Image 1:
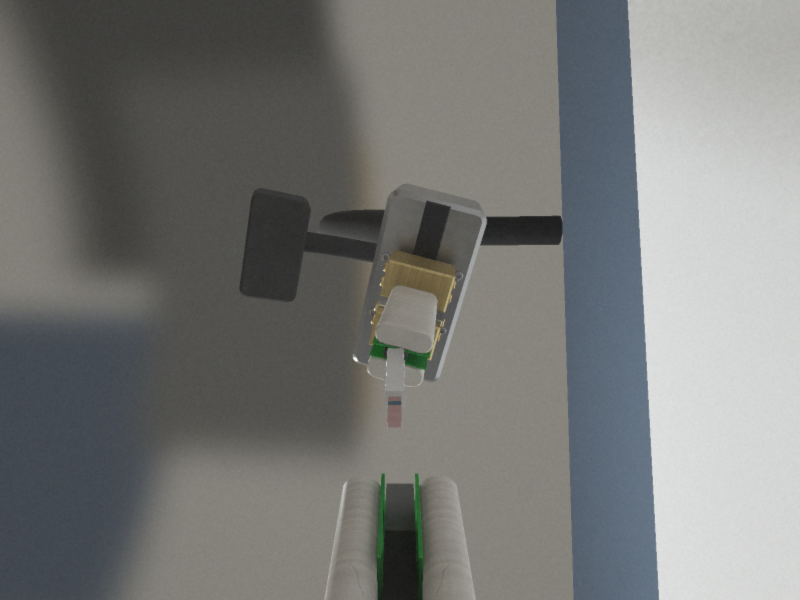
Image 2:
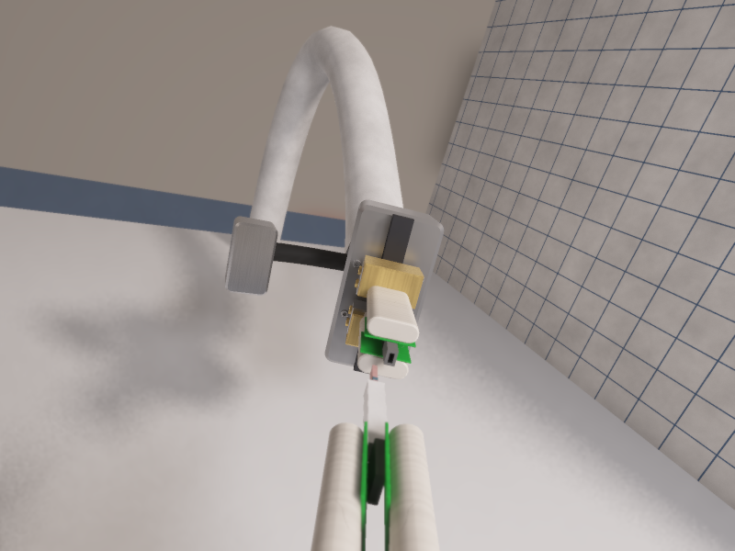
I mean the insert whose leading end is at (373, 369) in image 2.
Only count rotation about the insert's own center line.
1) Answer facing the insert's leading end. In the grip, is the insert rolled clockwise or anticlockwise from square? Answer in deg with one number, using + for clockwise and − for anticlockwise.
-13.8
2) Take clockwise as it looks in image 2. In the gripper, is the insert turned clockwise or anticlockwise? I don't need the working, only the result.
Clockwise
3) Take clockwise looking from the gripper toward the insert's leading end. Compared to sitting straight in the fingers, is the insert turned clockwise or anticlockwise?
Clockwise
